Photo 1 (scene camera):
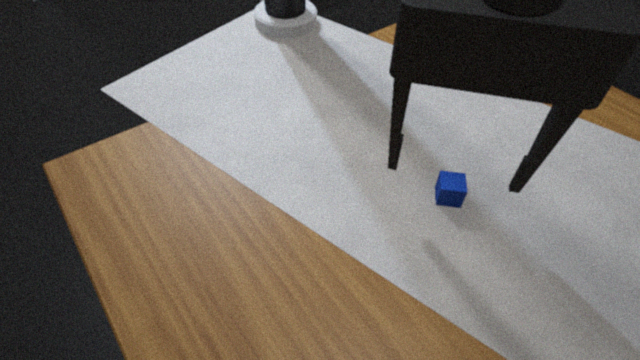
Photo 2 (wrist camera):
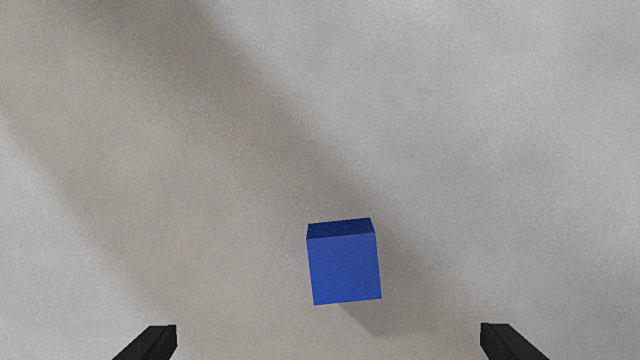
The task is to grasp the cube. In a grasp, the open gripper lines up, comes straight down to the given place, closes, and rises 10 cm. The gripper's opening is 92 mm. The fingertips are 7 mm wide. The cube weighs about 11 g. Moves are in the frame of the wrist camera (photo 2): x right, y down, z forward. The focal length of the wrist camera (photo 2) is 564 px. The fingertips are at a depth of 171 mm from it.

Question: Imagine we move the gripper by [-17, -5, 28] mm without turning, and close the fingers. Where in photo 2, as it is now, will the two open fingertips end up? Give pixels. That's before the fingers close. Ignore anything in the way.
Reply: [150, 300] and [410, 298]

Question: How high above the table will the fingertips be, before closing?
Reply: 13 mm

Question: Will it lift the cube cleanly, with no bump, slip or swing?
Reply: No.

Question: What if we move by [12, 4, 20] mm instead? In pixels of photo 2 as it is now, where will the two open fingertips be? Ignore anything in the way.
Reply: [227, 331] and [498, 330]
